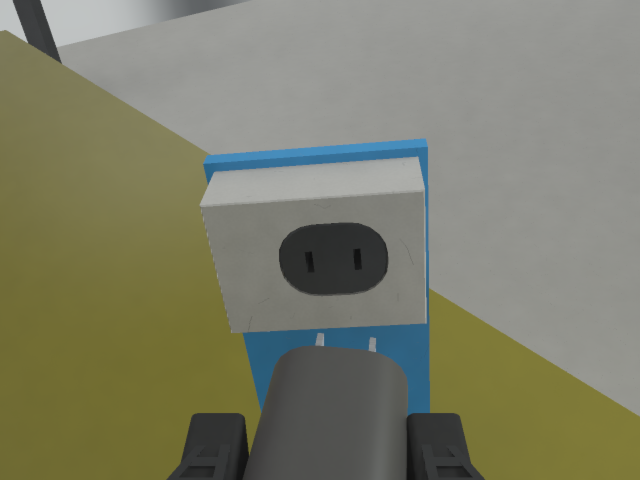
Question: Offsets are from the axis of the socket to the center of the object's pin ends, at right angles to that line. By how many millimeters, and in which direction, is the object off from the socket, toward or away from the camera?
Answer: 10.9 mm away from the camera
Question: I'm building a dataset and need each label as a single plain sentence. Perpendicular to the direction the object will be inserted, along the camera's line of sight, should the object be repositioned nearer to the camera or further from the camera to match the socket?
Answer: It should be repositioned nearer to the camera.
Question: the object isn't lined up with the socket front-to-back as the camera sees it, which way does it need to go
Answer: forward, toward the camera
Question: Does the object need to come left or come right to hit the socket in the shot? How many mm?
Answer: Left, 4.1 mm
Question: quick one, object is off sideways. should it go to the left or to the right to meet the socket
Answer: to the left
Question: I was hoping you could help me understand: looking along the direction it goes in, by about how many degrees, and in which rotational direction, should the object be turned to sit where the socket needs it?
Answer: 6° counterclockwise
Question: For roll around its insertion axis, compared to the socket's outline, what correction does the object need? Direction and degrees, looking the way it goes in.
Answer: Counterclockwise 6°
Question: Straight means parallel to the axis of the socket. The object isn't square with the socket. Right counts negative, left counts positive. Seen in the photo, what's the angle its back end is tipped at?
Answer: 5°
